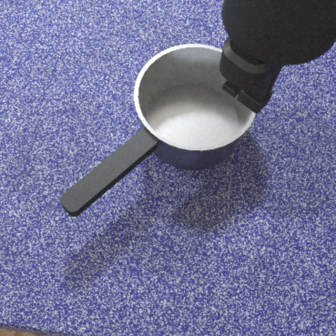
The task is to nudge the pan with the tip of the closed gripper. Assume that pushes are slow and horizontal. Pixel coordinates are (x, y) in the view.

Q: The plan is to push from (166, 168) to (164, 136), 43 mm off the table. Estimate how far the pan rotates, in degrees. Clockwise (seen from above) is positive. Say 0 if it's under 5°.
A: 14

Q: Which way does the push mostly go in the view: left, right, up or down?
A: up
